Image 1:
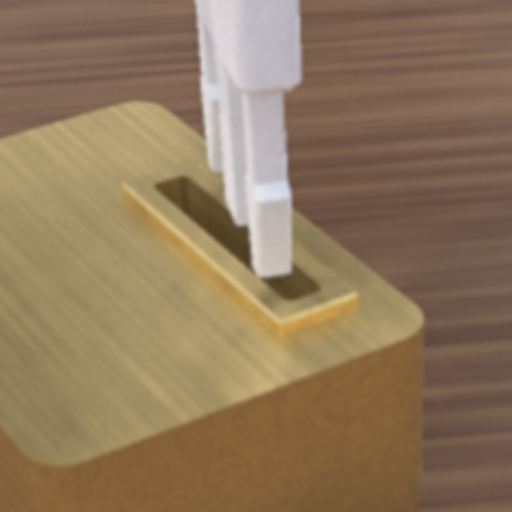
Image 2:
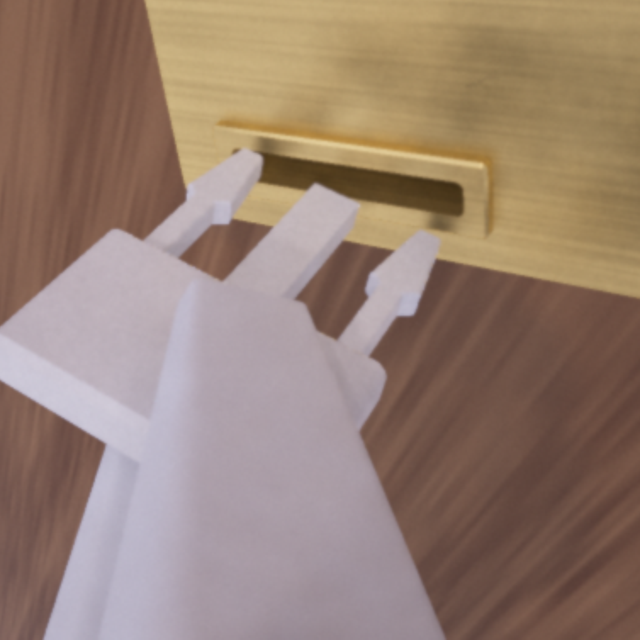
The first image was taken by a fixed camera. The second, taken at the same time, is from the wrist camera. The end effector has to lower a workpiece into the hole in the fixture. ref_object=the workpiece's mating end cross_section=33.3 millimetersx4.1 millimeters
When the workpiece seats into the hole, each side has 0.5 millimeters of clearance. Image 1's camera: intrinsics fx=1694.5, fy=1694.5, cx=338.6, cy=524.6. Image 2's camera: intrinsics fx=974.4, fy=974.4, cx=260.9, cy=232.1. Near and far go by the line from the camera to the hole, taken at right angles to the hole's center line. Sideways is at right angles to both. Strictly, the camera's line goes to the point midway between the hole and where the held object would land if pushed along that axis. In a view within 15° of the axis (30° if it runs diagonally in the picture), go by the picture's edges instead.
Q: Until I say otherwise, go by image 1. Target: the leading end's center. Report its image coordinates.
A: (248, 213)
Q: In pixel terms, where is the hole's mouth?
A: (233, 234)
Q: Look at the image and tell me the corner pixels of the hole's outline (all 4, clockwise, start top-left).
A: (150, 184), (185, 173), (325, 289), (287, 302)
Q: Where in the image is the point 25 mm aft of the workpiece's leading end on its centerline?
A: (236, 21)
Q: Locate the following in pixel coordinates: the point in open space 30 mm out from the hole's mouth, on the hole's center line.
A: (217, 2)
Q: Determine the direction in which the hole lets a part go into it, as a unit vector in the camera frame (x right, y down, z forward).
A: [0.02, 0.77, 0.64]
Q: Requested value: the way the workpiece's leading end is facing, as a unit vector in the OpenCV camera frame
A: [0.02, 0.77, 0.64]
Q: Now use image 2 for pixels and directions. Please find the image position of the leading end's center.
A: (335, 203)
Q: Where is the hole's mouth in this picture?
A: (341, 180)
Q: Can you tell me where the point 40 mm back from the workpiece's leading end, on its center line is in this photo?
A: (166, 396)
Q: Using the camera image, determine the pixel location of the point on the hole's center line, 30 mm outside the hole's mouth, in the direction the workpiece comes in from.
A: (223, 312)
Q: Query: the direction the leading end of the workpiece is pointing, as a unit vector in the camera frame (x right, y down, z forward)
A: [0.50, -0.53, 0.69]
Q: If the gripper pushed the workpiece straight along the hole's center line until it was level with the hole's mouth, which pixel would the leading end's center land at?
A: (343, 195)
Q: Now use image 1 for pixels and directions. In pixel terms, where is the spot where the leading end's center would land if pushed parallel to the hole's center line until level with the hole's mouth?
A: (249, 229)
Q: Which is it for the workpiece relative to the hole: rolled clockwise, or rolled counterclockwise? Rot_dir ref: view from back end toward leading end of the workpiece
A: Clockwise
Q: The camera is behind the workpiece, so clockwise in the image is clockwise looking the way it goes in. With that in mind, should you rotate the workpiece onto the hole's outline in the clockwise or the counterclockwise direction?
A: Rotate it in the counterclockwise direction.
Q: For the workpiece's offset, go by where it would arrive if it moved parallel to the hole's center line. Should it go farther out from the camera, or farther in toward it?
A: Farther in toward the camera, 1.1 mm.
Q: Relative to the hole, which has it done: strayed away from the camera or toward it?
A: away
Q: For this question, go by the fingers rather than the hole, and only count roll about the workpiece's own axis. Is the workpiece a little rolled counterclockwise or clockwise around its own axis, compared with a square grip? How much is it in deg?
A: Counterclockwise, 18 degrees
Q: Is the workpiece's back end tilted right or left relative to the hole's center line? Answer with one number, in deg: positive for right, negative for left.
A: 0
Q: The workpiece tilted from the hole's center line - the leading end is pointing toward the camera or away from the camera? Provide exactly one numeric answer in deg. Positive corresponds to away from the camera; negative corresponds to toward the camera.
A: 0
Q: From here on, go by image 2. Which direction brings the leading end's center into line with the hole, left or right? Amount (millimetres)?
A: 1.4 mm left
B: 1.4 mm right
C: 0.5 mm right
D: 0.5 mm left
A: A
